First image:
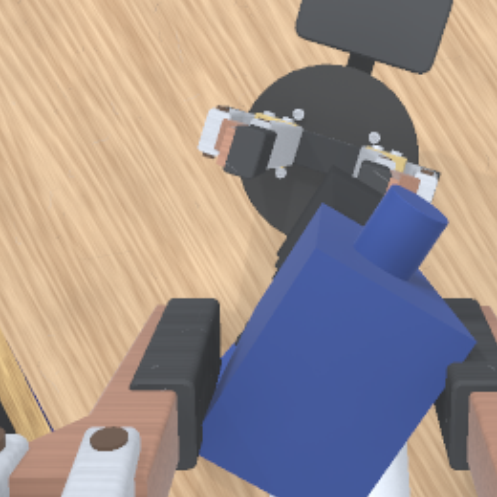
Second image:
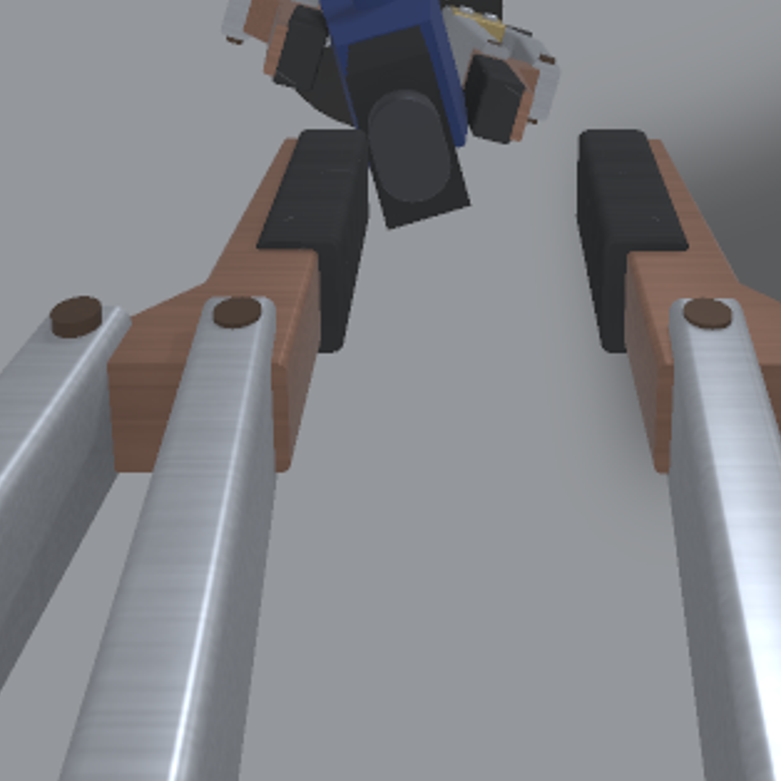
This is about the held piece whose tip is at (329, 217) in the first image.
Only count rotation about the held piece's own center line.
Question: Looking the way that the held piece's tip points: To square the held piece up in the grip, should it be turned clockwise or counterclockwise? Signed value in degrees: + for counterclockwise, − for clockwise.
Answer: 31
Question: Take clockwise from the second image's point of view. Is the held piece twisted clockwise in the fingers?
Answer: No
